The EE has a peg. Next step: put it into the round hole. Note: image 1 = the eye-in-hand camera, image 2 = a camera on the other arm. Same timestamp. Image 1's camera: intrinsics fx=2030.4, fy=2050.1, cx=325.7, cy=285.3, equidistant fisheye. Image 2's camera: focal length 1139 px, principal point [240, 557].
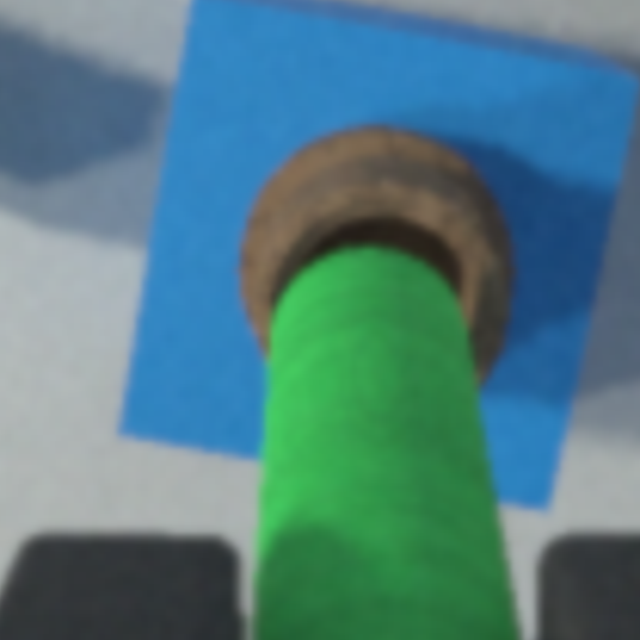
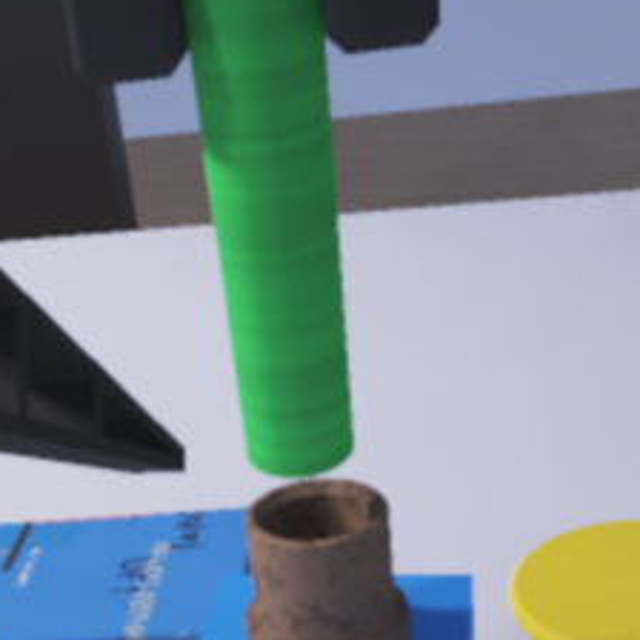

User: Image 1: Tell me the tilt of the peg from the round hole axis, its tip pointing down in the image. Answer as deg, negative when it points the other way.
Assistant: -8

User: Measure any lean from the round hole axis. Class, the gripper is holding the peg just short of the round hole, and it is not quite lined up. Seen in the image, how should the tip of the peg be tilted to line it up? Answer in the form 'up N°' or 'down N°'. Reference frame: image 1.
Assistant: down 8°

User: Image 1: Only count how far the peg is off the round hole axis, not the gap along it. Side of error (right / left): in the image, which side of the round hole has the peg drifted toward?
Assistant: Left

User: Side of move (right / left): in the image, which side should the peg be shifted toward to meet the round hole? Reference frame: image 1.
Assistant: Right

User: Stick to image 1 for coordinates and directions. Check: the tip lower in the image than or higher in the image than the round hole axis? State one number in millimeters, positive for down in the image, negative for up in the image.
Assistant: 0.5

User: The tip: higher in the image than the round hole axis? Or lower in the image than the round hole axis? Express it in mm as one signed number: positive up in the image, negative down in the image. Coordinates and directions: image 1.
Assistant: -0.5
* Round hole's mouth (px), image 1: [382, 311]
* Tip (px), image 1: [368, 344]
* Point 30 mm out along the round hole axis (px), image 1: [394, 401]
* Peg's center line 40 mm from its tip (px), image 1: [382, 582]
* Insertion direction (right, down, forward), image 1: [0.00, -0.19, 0.98]
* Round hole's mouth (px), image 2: [315, 509]
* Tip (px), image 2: [300, 448]
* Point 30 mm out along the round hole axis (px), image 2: [295, 308]
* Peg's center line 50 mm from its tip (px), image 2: [260, 76]
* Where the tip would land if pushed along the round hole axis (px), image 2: [306, 511]
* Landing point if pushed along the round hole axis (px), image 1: [366, 317]

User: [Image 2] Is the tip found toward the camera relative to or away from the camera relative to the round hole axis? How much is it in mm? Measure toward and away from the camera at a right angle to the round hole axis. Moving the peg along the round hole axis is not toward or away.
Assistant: Toward, 0.5 mm

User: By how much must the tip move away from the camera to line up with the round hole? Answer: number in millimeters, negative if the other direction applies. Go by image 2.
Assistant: 0.5
